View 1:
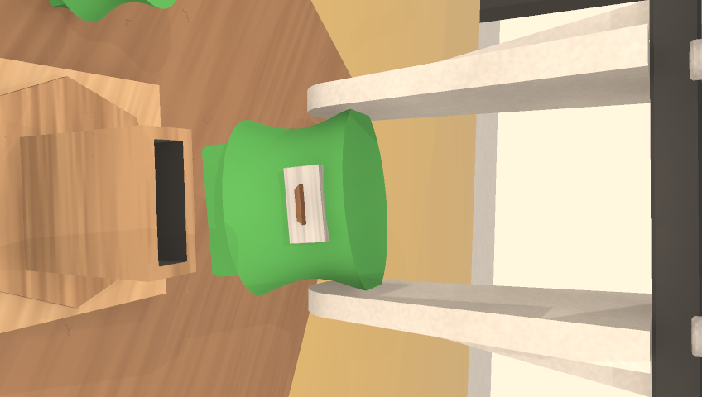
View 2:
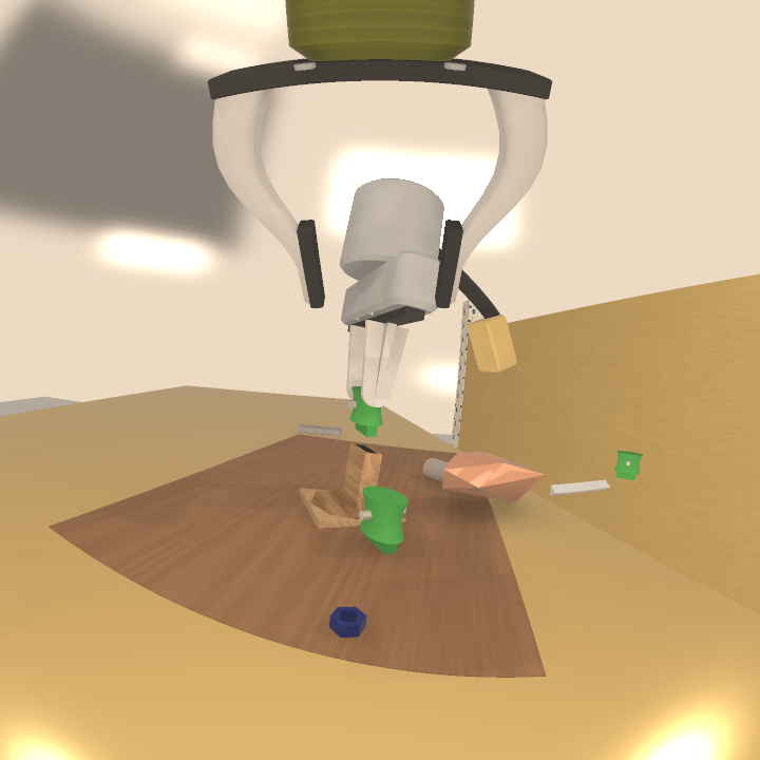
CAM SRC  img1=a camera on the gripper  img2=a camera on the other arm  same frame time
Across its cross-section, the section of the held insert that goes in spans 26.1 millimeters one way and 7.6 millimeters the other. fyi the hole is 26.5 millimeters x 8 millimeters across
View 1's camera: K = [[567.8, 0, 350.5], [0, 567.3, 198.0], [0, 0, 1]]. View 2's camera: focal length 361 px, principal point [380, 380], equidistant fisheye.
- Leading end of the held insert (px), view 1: [217, 210]
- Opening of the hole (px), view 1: [171, 202]
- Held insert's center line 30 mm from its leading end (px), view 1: [353, 199]
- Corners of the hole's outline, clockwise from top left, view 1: [153, 138], [182, 140], [187, 261], [158, 266]
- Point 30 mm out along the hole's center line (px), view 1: [286, 201]
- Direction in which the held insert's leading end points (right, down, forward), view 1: [-0.93, 0.08, 0.37]
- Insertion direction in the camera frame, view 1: [-0.87, 0.01, 0.48]
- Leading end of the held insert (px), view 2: [365, 432]
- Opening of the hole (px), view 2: [365, 448]
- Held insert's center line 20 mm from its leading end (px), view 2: [367, 406]
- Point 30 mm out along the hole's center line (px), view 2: [372, 409]
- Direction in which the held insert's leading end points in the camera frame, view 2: [-0.07, 0.99, 0.10]
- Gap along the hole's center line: 11.6 mm
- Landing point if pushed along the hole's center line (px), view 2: [363, 447]
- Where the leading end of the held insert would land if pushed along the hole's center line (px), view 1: [176, 210]
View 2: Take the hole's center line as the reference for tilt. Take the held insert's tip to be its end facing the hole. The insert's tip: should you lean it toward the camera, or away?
toward
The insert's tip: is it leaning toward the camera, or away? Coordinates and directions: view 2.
away
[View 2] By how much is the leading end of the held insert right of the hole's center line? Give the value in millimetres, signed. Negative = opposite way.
-2.1
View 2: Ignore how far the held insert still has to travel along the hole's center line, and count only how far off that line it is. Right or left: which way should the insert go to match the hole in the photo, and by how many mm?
Right, 2.1 mm
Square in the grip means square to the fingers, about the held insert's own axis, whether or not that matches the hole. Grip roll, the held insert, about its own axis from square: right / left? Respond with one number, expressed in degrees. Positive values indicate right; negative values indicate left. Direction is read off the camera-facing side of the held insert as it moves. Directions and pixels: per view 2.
2.2
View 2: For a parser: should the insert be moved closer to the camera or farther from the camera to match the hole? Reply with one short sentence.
It should be moved closer to the camera.
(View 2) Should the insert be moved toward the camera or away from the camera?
toward the camera
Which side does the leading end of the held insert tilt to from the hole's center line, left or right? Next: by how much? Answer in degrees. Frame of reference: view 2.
Right, 5.5°
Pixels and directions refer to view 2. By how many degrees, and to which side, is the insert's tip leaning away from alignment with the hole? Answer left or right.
5.5 degrees, right
